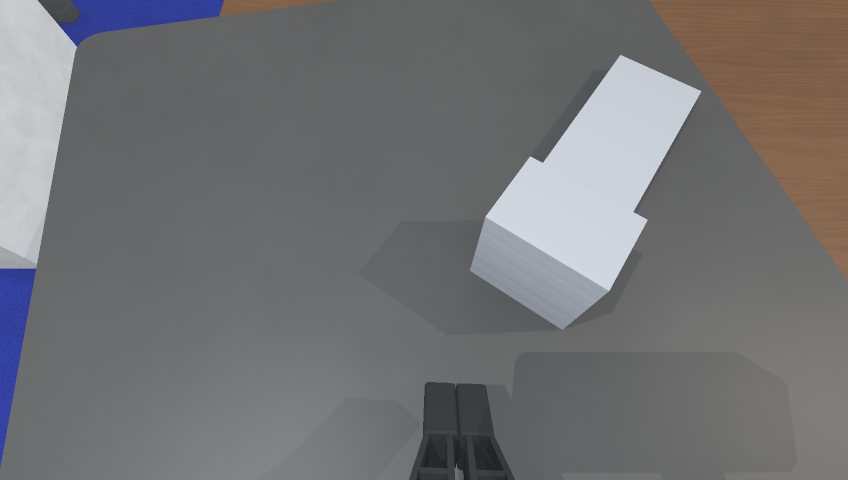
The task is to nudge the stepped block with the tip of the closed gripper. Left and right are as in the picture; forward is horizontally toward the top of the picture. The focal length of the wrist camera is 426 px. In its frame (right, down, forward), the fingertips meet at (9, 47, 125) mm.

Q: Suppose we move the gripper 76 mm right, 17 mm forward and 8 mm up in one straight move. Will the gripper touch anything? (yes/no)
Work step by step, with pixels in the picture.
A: Path of the gripper's tip: (454, 399) to (714, 336)
Height above the table: 22 mm to 30 mm
Nothing is in the way.
Answer: no

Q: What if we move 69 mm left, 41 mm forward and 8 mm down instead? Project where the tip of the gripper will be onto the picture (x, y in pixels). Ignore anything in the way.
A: (251, 276)

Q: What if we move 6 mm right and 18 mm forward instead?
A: (471, 336)

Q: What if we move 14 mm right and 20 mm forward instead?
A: (496, 330)
